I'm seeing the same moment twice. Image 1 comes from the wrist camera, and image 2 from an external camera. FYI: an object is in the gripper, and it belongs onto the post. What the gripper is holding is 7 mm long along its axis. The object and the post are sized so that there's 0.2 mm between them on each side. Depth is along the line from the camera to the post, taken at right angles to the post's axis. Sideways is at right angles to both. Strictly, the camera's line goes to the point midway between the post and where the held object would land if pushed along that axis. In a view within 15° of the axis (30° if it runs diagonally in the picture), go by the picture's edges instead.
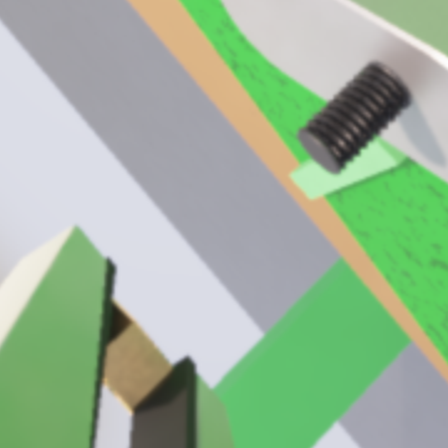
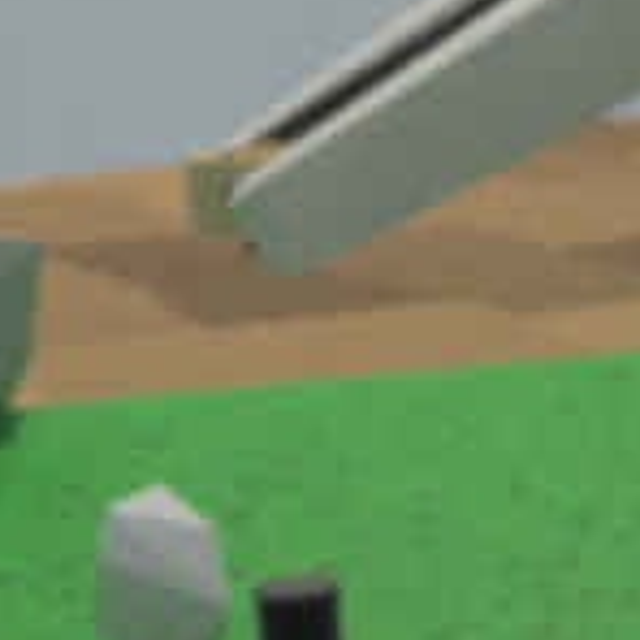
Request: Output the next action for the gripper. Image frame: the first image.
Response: It's lined up and straight, so push it straight on.
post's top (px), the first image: (317, 154)
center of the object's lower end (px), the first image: (137, 329)
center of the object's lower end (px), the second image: (267, 229)
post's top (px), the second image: (295, 583)
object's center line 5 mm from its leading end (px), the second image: (263, 171)
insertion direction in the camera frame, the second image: [0.08, 0.99, 0.08]
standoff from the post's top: 30.9 mm
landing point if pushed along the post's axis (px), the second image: (295, 583)
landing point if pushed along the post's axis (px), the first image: (317, 154)
